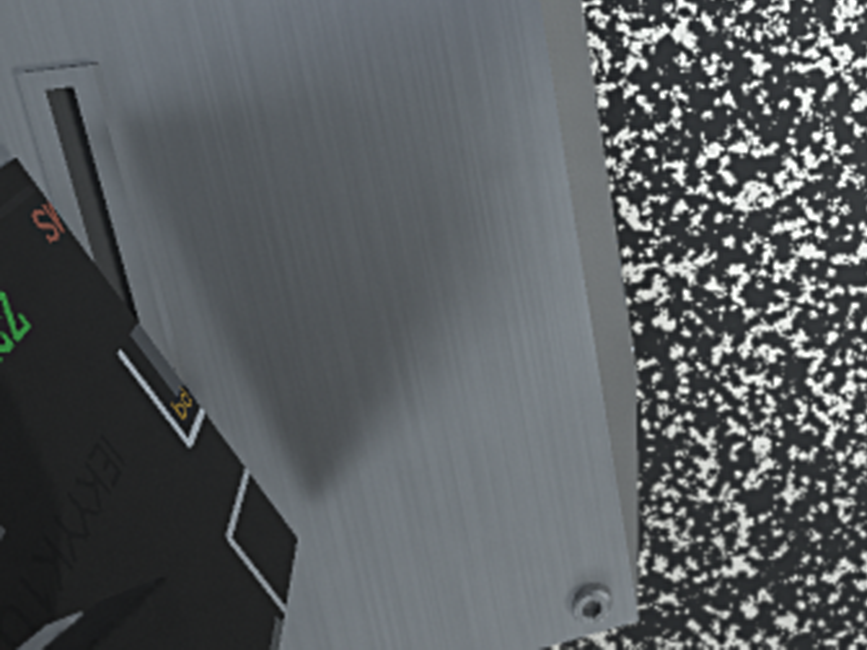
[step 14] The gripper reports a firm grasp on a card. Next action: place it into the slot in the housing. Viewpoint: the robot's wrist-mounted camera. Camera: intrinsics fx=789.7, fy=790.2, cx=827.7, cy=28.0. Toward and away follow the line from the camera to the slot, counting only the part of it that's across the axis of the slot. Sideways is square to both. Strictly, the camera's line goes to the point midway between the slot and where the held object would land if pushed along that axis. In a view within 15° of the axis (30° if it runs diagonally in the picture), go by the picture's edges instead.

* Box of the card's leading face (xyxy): [15, 168, 292, 533]
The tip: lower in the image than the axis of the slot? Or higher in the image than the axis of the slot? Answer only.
Lower
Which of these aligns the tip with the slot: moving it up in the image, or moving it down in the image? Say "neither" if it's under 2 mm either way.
Up
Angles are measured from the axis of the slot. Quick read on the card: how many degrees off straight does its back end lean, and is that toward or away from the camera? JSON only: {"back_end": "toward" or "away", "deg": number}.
{"back_end": "toward", "deg": 11}
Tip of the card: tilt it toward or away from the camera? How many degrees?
Toward, 11°
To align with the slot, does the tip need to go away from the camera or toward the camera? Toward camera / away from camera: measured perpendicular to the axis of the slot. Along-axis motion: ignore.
Away
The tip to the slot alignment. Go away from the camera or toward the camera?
Away
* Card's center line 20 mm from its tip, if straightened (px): (34, 503)
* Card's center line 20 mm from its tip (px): (105, 487)
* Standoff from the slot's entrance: 3.6 mm
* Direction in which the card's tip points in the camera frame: [-0.46, -0.15, 0.87]
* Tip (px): (166, 367)
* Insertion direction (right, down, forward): [-0.24, -0.17, 0.96]
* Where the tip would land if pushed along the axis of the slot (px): (184, 349)
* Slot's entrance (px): (127, 328)
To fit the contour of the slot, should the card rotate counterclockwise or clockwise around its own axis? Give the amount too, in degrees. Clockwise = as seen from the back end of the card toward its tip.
15° clockwise
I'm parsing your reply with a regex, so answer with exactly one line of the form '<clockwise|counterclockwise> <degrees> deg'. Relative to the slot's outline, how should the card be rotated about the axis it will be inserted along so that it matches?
clockwise 15 deg
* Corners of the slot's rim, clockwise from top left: (44, 89), (73, 86), (200, 537), (175, 543)
